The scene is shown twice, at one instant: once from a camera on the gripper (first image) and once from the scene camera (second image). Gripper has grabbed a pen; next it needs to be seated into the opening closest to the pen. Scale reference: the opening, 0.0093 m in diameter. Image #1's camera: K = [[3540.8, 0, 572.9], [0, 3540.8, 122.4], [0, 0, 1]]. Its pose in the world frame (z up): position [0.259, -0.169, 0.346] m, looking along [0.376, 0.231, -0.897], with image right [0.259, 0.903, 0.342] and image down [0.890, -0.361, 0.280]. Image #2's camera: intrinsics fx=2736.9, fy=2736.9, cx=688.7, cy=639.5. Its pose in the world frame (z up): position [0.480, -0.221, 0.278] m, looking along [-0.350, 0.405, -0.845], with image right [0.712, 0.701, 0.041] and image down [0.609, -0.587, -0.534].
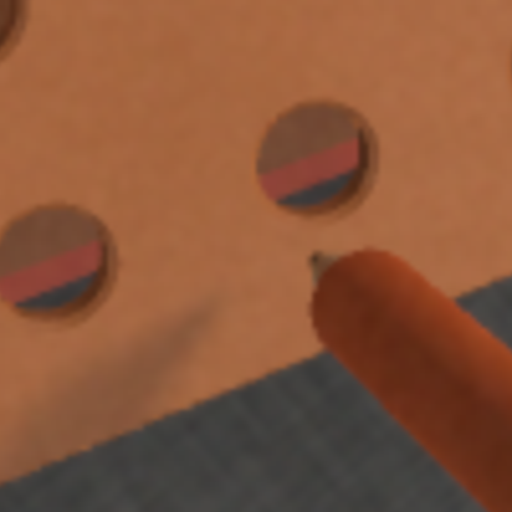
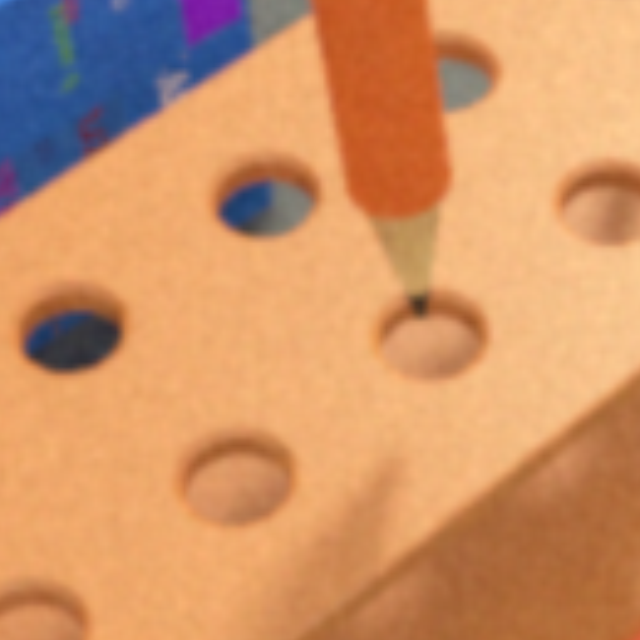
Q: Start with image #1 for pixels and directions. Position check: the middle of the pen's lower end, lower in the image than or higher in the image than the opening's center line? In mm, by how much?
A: Lower, 4.6 mm
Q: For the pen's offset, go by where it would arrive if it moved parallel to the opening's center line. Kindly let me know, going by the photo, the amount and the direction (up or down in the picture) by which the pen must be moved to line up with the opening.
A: Up, 4.6 mm
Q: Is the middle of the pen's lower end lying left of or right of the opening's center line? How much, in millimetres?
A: Left, 2.7 mm
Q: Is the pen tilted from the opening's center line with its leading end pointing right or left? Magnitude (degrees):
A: Right, 2 degrees
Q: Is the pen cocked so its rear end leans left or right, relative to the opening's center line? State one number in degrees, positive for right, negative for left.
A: -2
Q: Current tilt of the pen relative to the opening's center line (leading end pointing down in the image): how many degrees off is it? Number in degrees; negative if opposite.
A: 6
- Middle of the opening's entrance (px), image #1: (315, 164)
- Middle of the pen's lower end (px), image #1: (315, 258)
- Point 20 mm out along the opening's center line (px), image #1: (389, 241)
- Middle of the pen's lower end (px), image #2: (421, 316)
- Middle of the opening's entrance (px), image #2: (430, 334)
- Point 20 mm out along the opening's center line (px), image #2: (420, 181)
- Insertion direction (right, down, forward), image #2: [-0.04, 0.53, 0.84]
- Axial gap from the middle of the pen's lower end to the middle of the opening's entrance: 9.1 mm
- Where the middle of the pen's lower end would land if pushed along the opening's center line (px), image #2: (425, 382)
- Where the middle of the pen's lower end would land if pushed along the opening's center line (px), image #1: (283, 222)
